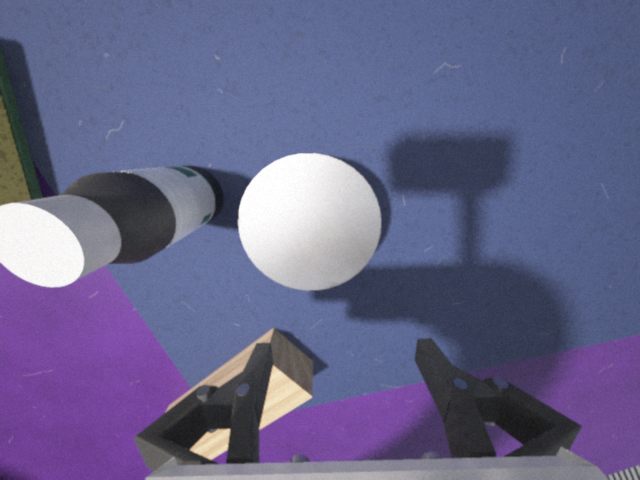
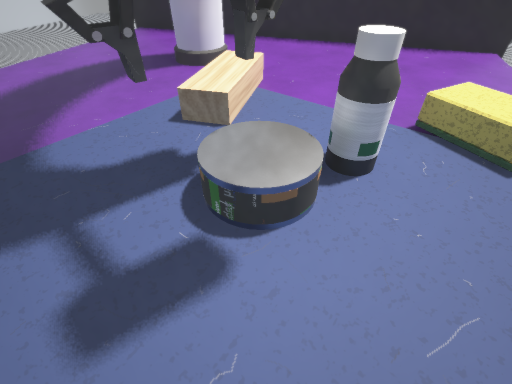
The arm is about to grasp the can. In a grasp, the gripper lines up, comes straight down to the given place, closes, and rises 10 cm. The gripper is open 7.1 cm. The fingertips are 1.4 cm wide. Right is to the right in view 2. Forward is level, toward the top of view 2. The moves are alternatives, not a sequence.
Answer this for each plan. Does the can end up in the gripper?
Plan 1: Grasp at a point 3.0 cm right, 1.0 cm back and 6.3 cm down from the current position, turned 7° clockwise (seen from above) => No
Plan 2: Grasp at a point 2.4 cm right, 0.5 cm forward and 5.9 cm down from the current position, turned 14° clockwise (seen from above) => No
